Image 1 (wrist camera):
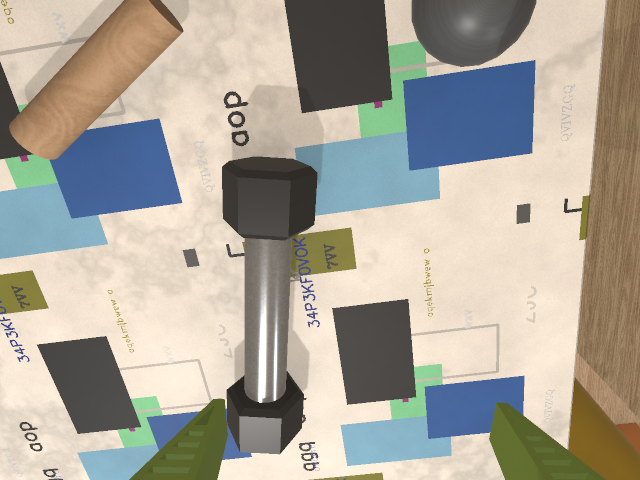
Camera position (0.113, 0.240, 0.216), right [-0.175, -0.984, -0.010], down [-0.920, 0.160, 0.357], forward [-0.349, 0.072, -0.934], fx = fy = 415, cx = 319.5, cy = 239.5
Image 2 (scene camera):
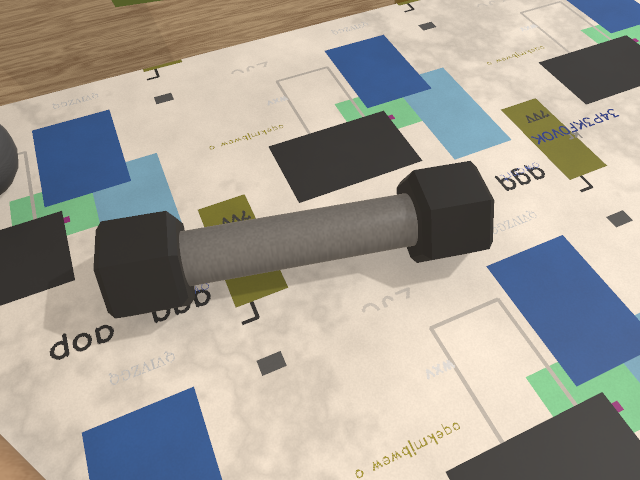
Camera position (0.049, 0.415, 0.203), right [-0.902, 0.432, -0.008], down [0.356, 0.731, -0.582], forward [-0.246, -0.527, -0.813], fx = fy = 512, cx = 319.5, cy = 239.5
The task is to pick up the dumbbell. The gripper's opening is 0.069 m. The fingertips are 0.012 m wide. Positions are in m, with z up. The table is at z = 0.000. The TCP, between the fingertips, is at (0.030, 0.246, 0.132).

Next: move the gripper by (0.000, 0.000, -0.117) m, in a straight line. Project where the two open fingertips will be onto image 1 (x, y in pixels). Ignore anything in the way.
(275, 248) and (407, 249)

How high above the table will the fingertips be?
0.015 m

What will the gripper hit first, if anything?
The dumbbell

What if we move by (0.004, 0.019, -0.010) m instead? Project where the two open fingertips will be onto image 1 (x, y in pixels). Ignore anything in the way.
(163, 389) and (408, 392)

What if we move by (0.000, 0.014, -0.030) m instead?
(204, 354) and (414, 357)

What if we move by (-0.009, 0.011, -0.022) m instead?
(216, 390) and (433, 393)

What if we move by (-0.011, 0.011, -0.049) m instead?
(235, 345) and (416, 347)
